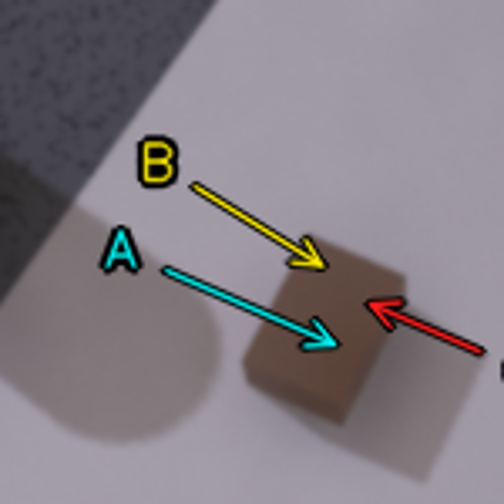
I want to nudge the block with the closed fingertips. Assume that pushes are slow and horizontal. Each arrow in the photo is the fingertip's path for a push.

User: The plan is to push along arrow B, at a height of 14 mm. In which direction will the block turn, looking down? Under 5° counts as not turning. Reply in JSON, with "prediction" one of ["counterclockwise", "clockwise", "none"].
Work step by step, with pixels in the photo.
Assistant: The push goes from [194, 186] to [321, 265].
In the photo, it goes mostly right.
The center of mass is at [325, 330]. Projected to the push's height, it's at [324, 323].
The push's line passes above the center of mass.
Pushing right, above the center of mass, turns it clockwise.
Answer: {"prediction": "clockwise"}
